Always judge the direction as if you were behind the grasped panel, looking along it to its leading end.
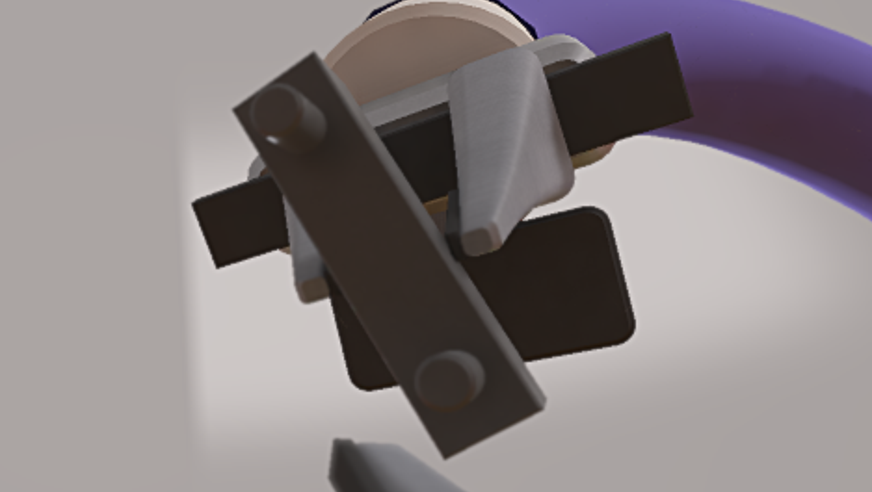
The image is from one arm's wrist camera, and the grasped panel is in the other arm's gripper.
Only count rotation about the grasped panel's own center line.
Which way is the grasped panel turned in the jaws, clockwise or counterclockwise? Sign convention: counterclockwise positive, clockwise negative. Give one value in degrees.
-15.0
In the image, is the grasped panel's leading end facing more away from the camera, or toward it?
toward
